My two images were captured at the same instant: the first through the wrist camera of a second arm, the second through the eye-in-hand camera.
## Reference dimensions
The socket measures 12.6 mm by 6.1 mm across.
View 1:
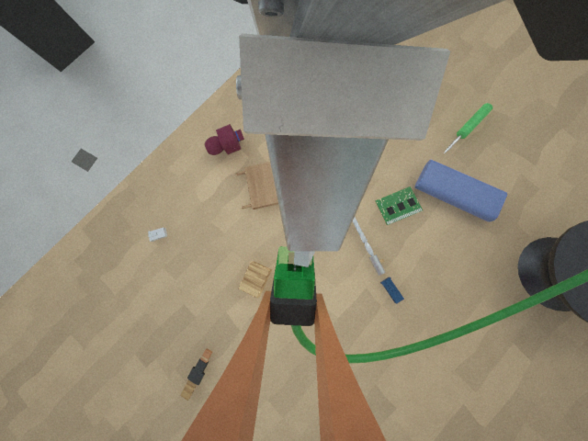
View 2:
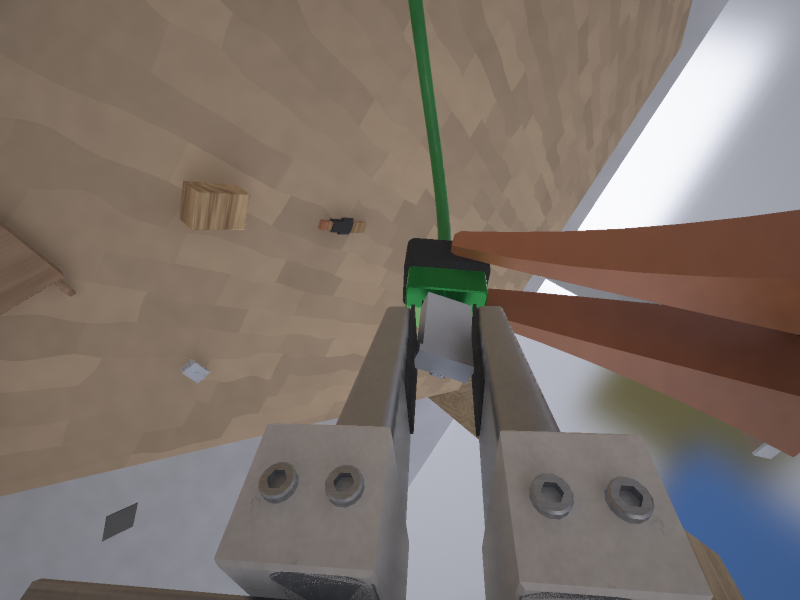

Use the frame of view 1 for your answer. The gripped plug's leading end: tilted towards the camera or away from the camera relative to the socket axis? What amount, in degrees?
Towards, 1 deg

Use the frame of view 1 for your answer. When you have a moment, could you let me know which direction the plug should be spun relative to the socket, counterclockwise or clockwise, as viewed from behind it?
Counterclockwise

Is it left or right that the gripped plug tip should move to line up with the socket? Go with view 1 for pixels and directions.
Left

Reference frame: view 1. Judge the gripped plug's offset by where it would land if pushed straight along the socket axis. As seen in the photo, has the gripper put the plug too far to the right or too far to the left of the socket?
It has put it too far to the right.

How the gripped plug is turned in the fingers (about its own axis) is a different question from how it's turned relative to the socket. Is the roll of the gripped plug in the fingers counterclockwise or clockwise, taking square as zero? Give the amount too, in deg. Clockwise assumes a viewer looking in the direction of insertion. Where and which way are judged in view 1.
Clockwise, 22 deg
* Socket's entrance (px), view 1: [295, 261]
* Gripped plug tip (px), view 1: [305, 257]
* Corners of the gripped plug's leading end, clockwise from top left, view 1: [302, 248], [315, 251], [307, 267], [293, 264]
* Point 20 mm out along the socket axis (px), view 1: [297, 216]
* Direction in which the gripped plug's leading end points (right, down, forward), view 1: [-0.03, 0.90, 0.43]
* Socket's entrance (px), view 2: [444, 311]
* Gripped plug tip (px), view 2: [446, 305]
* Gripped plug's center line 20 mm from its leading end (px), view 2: [443, 363]
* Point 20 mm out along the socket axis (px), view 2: [443, 367]
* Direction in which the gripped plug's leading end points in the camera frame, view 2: [0.12, -0.64, 0.76]
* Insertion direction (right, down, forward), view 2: [0.10, -0.64, 0.76]
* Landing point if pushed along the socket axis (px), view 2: [446, 300]
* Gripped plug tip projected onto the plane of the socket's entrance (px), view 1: [304, 262]

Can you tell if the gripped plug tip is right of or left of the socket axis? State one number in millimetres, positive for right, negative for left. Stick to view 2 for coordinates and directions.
0

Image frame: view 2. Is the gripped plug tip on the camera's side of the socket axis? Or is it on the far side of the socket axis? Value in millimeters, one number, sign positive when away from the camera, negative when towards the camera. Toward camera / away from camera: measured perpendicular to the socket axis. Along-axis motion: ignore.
-4

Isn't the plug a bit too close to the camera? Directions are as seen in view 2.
Yes
